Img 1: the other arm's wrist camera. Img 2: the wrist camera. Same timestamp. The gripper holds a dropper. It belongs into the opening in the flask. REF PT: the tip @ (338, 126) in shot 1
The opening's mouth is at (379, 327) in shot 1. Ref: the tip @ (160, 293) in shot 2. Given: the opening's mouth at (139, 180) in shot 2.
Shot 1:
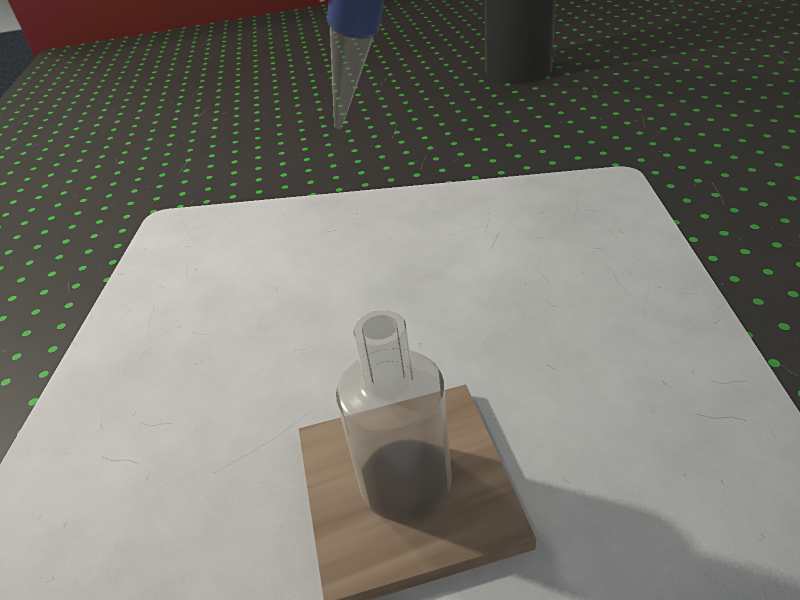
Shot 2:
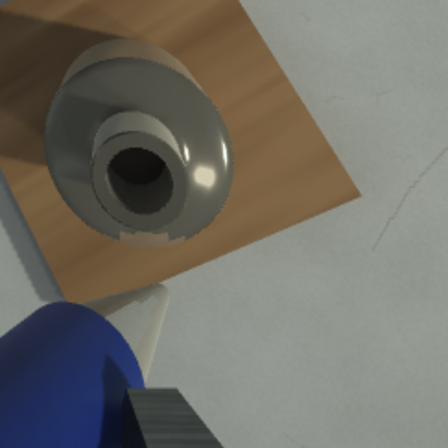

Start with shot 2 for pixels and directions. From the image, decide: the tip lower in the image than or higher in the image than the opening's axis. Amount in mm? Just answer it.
Higher, 3.2 mm
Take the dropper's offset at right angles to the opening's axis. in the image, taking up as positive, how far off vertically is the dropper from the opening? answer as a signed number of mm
+3.2 mm
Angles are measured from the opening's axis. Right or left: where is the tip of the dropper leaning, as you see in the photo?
right
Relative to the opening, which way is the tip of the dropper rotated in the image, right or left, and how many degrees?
Right, 18 degrees
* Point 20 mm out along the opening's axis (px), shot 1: (370, 275)
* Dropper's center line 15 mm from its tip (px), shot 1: (347, 63)
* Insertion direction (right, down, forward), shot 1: [0.10, 0.76, 0.64]
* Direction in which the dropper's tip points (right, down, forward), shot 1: [-0.20, 0.70, 0.68]
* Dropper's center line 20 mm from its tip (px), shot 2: (93, 361)
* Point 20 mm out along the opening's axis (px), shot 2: (142, 210)
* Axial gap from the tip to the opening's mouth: 66.2 mm
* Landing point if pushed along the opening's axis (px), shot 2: (141, 161)
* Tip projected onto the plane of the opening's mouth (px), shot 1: (375, 334)
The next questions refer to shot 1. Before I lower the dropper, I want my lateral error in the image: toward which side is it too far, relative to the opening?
The left.
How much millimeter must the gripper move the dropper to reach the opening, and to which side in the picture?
1.7 mm to the right
